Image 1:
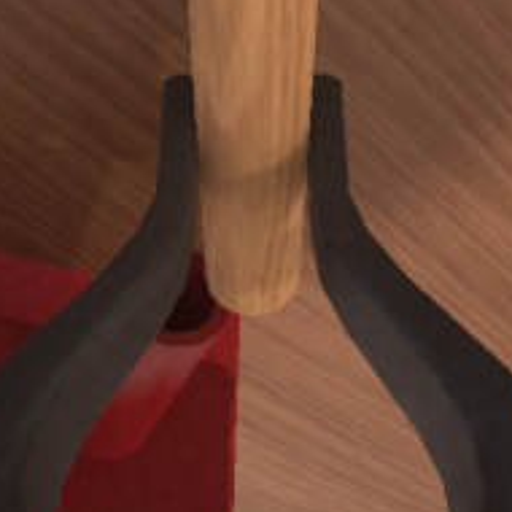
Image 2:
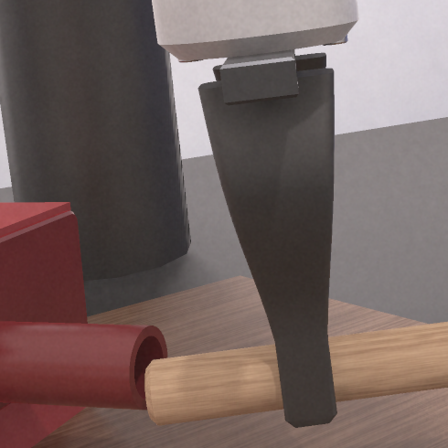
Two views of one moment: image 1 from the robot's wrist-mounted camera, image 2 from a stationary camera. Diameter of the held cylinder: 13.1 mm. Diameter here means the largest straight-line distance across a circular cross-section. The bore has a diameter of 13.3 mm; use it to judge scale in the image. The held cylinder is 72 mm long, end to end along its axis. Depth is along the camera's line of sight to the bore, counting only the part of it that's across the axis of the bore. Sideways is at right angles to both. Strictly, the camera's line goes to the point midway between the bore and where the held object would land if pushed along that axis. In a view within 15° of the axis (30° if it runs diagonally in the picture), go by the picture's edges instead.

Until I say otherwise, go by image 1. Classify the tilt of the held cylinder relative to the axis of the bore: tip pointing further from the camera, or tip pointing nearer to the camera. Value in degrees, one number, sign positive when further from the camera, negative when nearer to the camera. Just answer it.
11

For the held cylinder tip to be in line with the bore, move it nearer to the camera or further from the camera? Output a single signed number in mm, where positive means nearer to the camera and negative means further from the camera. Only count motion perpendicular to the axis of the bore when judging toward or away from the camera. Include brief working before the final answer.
Image 1: tip at x=252, y=279, bore at x=171, y=292
Image 2: tip at x=149, y=393, bore at x=149, y=367
Let g be the gap along the axis, d the offset away from image 1's camera, and s the offset to the right in image 1
s ≈ 8.9 mm
In image 1 it looks 7.2 mm out along the axis: 0.57 g + 0.82 d - 0.04 s = 7.2
In image 2 it looks 0.5 mm out along the axis: 0.89 g - 0.02 d - 0.46 s = 0.5
Solving: g = 5.3 mm, d = 5.5 mm
=> 5.5

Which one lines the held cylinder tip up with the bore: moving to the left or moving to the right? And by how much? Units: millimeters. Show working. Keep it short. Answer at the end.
Tip at x=252, y=279, bore at x=171, y=292
Gap along the axis ≈ 5.2 mm
Pushed straight in, it lands at x=240, y=297
Its miss has a component of 61.5 px to the right
Scale that way ≈ 6.93 px/mm
Offset = 61.5 / 6.93 = 8.9 mm
=> 8.9 mm left

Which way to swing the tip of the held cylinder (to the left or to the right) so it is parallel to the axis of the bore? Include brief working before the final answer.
Tip at x=252, y=279
50 mm back along its center line: x=252, y=35
If it were straight, that would be at x=409, y=42
The difference has a component of 136.7 px to the left
At about 9.38 px/mm, that's 136.7 / 9.38 = 14.6 mm
Its back end leans asin(14.6 / 50) = 17° that way, so its tip points to the right
=> Left
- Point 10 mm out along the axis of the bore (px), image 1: x=192, y=255
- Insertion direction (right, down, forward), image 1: [-0.34, 0.68, 0.65]
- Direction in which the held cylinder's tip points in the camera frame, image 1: [0.00, 0.69, 0.72]
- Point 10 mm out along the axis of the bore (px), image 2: x=192, y=369
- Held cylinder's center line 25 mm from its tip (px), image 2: x=272, y=377
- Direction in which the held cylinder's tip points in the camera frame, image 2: [-0.99, 0.12, -0.04]
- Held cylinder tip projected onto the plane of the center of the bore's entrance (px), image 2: x=126, y=392

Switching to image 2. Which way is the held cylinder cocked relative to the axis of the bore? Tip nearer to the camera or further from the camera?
Nearer

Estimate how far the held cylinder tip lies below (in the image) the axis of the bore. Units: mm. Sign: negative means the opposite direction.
5.2

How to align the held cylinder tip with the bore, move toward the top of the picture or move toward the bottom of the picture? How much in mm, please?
5.2 mm up
